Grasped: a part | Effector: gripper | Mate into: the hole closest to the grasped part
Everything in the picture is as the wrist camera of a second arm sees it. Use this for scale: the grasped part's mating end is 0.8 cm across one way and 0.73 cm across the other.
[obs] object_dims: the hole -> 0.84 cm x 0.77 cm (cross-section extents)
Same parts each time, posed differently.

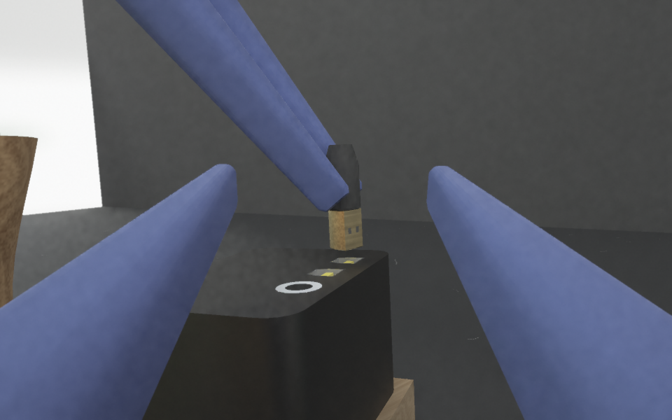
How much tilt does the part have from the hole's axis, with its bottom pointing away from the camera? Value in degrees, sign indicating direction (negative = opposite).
0
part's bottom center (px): [345, 247]
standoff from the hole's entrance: 4.2 mm

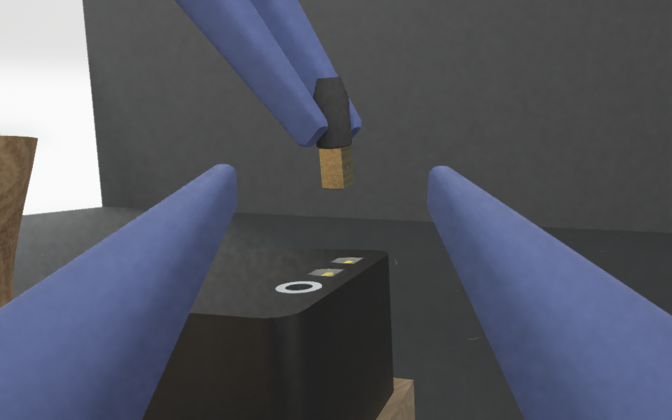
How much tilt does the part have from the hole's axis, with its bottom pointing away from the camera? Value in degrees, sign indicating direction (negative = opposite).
8
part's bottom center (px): [337, 186]
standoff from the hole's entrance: 23.2 mm

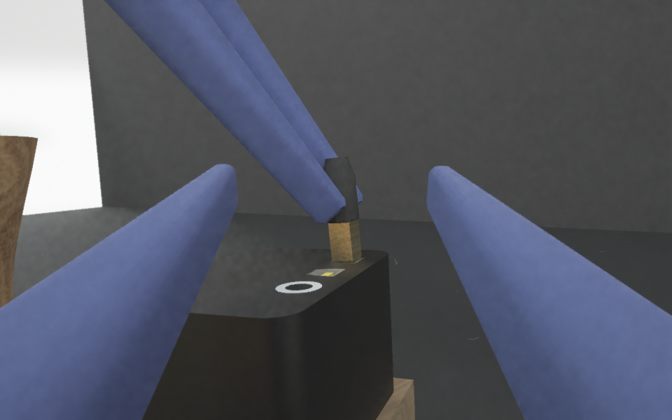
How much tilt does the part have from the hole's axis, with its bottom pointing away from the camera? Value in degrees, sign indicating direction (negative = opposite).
-1
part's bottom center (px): [346, 259]
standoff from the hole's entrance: 0.4 mm
